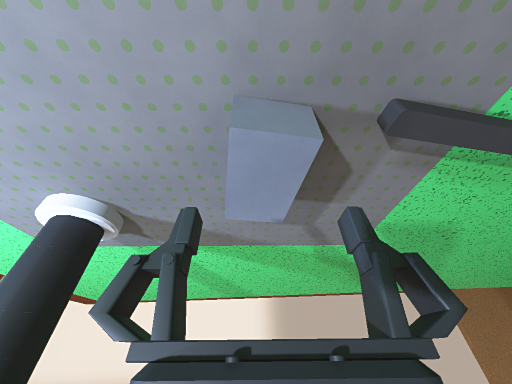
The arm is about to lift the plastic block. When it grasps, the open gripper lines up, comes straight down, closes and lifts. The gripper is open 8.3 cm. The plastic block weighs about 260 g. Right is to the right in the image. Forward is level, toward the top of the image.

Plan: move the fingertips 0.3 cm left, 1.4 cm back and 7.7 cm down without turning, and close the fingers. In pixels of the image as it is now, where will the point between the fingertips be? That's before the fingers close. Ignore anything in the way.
(262, 150)

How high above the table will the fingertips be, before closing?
1.1 cm

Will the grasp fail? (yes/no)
no

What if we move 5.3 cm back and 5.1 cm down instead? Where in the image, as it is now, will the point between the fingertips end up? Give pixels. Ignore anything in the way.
(264, 199)

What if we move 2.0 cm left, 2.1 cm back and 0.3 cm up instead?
(239, 235)

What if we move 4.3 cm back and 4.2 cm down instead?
(265, 201)

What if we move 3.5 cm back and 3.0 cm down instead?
(266, 207)
